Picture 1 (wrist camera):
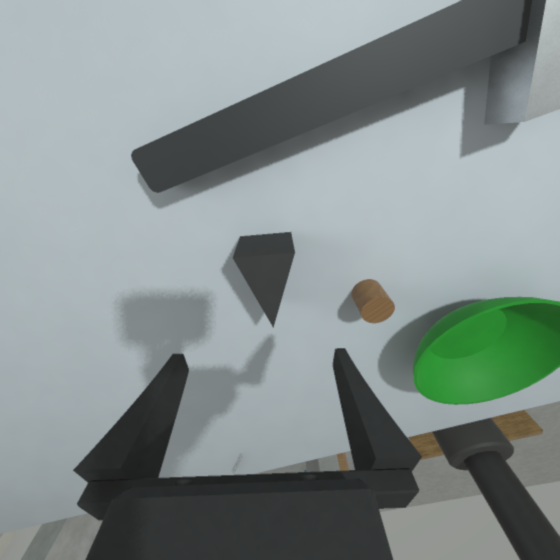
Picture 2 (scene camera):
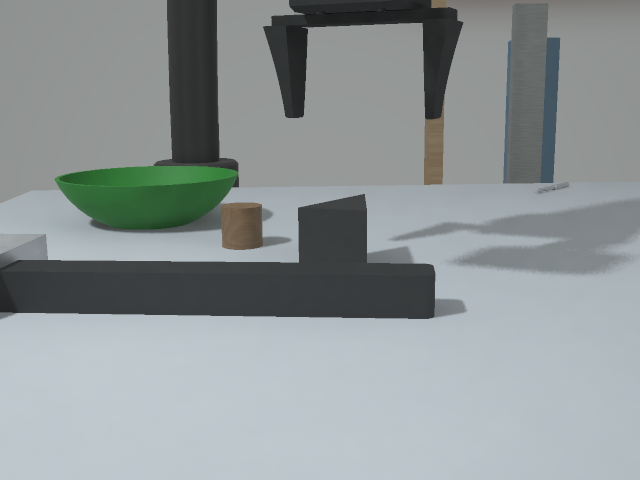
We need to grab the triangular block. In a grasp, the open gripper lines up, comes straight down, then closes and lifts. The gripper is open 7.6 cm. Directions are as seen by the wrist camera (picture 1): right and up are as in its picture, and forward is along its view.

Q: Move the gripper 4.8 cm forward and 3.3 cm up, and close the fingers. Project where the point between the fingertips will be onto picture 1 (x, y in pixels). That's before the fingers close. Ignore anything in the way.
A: [266, 291]

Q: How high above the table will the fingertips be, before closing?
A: 2.3 cm

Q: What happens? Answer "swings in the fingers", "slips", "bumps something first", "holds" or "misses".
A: holds

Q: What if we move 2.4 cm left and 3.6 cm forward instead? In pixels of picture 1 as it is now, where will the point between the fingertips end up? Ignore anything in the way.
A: [229, 340]

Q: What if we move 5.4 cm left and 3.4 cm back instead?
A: [105, 391]

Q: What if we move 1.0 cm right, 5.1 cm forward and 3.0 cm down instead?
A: [279, 375]

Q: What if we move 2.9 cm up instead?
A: [260, 302]
